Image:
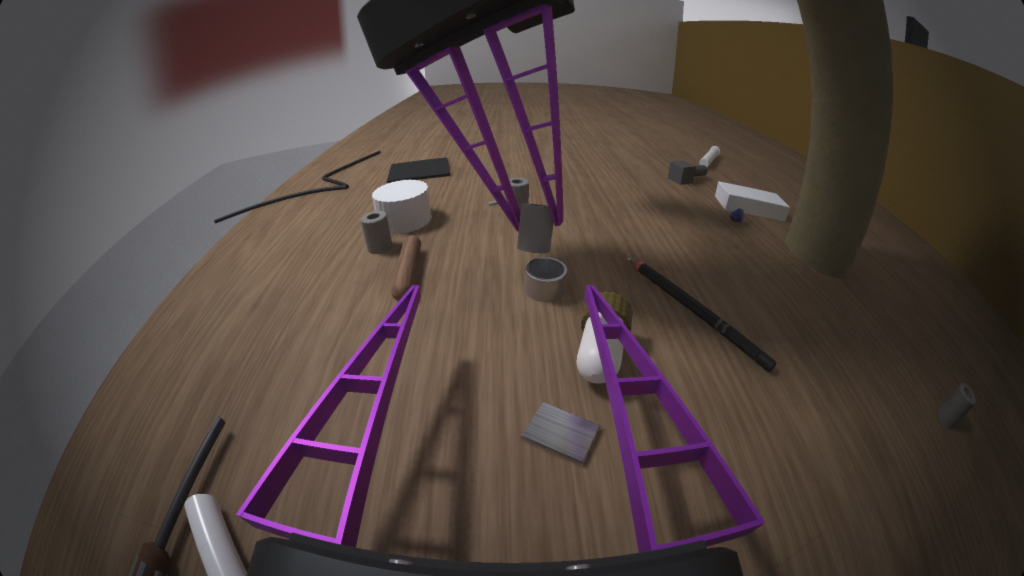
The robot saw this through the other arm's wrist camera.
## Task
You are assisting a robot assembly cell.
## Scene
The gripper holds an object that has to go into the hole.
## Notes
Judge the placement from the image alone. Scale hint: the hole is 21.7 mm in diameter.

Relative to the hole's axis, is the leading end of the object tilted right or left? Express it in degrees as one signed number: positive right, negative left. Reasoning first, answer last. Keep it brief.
Leading end at (533, 249)
20 mm back along its center line: (537, 216)
If it were straight, that would be at (534, 219)
The difference has a component of 2.4 px right
At about 1.72 px/mm, that's 2.4 / 1.72 = 1.4 mm
Its tail end leans asin(1.4 / 20) = 4° that way, so its leading end points left
Answer: -4
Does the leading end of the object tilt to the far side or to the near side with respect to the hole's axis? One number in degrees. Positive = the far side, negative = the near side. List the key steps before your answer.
If it were straight, the object would be seen about 59° from end-on
It's seen about 80° from end-on
Its tail end leans 80 - 59 = 21° to the far side, so its leading end points to the near side
Answer: -21
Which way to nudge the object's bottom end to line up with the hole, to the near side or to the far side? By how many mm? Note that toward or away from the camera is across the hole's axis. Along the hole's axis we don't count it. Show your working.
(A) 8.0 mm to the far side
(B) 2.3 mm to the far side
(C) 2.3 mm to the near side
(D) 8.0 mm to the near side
Leading end at (533, 249), hole at (546, 268)
Gap along the axis ≈ 7.6 mm
Pushed straight in, it lands at (533, 260)
Its miss has a component of 7.4 px to the far side
Scale that way ≈ 0.92 px/mm
Offset = 7.4 / 0.92 = 8.0 mm
Answer: D
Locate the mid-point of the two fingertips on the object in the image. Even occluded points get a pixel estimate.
(539, 226)
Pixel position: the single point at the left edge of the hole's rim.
(528, 267)
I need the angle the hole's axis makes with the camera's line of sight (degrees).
56
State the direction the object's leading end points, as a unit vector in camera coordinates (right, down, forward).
[-0.10, 0.95, 0.29]
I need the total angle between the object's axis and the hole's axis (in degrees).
21
